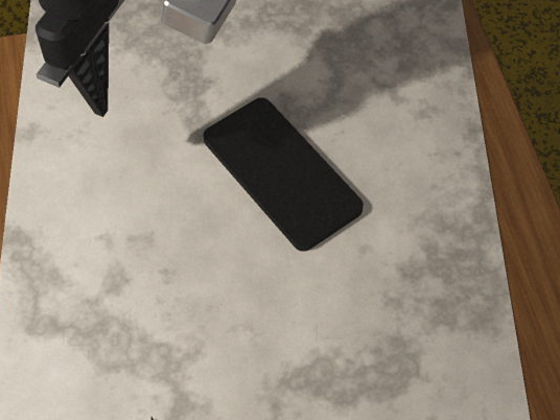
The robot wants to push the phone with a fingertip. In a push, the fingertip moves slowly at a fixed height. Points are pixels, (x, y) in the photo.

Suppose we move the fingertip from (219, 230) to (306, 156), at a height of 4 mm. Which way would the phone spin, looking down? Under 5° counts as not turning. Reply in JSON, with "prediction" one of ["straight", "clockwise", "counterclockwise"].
{"prediction": "counterclockwise"}
